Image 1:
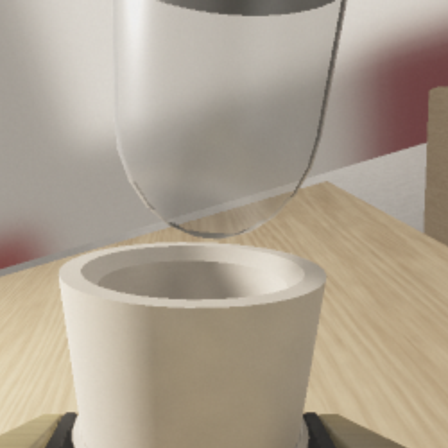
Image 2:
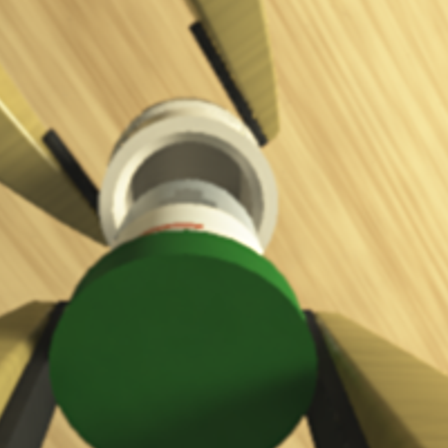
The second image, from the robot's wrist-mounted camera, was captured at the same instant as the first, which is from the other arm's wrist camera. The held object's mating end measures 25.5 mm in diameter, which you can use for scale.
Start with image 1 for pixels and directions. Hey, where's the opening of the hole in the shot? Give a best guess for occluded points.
(192, 267)
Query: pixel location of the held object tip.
(208, 235)
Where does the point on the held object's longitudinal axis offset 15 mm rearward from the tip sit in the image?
(219, 102)
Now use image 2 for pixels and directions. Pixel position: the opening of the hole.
(188, 210)
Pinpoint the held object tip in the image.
(186, 230)
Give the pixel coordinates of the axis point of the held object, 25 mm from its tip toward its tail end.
(185, 281)
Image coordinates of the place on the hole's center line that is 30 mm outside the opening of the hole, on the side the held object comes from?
(194, 255)
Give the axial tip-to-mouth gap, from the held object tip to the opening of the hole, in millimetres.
3.7
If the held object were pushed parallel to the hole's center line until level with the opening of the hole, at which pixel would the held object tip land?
(186, 225)
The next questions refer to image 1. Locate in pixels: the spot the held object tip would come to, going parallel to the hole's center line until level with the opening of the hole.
(207, 263)
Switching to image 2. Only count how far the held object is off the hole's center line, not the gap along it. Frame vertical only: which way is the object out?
Toward the bottom
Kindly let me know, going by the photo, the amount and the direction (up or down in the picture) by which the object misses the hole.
Down, 3.2 mm
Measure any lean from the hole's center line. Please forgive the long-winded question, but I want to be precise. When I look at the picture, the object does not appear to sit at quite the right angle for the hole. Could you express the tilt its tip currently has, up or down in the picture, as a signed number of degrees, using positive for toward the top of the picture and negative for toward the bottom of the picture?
+3°
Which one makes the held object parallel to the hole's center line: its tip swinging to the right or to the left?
Left
